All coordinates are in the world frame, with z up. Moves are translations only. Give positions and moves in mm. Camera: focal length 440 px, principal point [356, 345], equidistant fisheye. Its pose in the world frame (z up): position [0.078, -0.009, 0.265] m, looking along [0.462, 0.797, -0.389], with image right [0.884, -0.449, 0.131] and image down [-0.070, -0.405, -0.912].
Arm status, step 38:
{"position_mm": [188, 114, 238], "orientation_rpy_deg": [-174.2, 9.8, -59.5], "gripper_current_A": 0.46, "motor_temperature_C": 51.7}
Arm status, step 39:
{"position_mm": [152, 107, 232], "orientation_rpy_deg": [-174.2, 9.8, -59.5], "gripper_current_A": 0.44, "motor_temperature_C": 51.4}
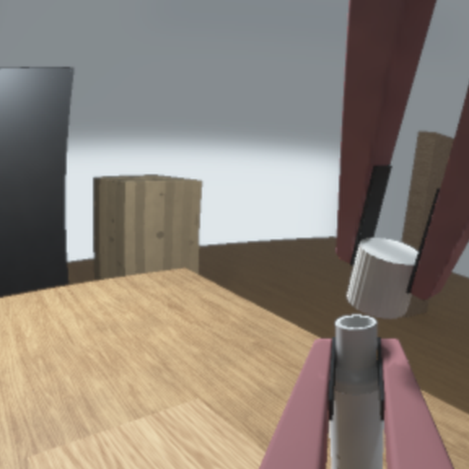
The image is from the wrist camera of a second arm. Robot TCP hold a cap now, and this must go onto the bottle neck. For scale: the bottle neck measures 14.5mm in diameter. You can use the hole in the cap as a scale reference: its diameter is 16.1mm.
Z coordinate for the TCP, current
232 mm
